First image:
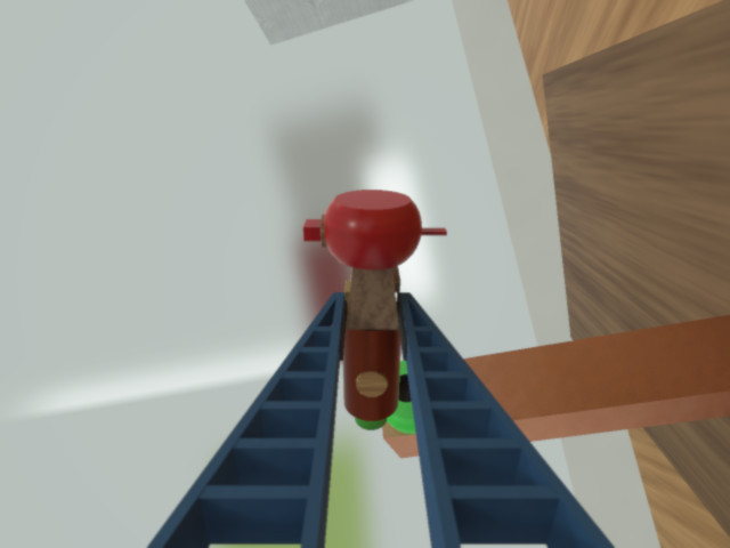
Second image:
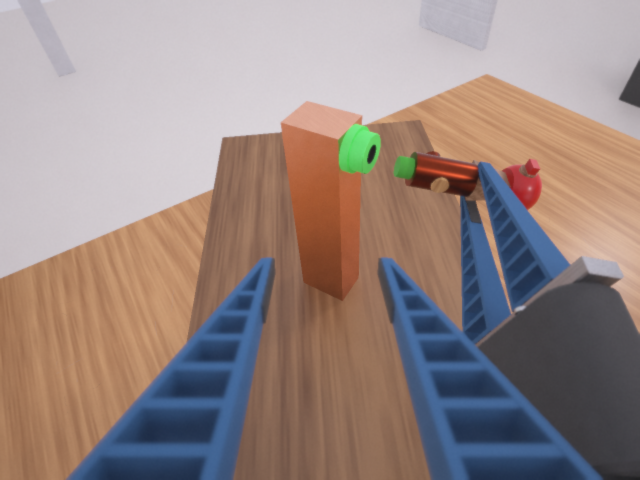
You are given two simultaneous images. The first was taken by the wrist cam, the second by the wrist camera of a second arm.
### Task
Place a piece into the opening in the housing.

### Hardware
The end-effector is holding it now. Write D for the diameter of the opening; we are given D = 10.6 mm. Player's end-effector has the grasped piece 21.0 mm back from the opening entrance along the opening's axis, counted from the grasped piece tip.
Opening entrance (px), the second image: (371, 154)
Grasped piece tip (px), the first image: (370, 418)
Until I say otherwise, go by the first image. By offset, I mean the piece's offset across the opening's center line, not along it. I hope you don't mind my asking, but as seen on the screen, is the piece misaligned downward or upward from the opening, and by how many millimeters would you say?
Downward, 16 mm
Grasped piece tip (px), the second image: (397, 166)
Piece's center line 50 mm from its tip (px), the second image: (494, 184)
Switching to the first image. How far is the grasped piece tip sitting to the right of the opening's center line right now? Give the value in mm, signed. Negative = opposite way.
-9
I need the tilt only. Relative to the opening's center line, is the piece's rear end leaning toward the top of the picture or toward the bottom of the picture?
Up
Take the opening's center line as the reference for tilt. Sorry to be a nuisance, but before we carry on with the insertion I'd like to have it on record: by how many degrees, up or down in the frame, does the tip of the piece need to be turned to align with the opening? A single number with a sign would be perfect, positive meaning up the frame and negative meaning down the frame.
+30°
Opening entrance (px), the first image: (407, 387)
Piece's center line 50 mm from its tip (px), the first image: (372, 271)
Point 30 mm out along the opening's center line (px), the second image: (424, 170)
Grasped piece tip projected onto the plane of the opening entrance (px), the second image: (358, 154)
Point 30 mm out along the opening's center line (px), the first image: (390, 354)
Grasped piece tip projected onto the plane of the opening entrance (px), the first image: (385, 435)
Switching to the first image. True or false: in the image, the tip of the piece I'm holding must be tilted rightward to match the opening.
True
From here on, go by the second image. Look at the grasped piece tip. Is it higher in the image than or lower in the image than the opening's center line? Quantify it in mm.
Lower, 2 mm
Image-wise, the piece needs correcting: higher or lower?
Higher
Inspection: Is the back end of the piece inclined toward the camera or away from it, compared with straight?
The back end is inclined 32° away from the camera.
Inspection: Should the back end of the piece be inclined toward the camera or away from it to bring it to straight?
The back end should be inclined 32° toward the camera.
